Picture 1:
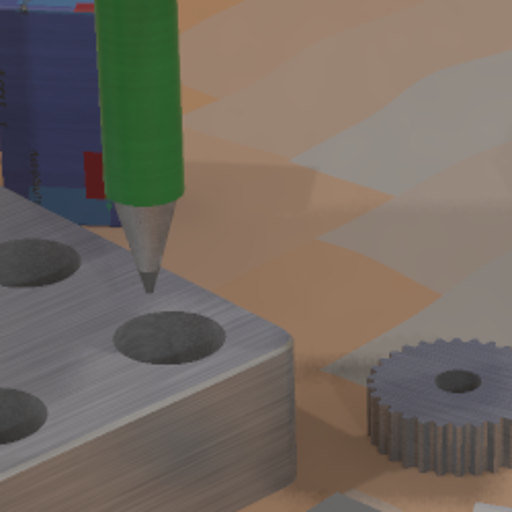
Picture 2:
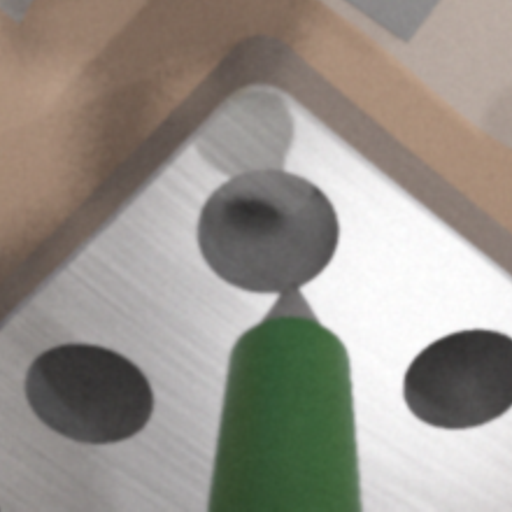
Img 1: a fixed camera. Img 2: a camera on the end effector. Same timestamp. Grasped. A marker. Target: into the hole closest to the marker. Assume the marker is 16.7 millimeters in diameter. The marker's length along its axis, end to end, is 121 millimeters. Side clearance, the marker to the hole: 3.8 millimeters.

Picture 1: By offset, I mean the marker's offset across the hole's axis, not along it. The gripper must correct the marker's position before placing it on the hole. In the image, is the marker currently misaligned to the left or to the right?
To the left
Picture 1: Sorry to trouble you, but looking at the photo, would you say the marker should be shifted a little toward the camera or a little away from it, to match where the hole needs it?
away
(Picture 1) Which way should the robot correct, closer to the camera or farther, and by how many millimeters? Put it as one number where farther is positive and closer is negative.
+3.2 mm
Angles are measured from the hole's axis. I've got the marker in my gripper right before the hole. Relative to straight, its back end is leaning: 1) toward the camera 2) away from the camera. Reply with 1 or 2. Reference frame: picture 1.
2
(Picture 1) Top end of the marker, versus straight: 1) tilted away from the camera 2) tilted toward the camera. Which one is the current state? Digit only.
1
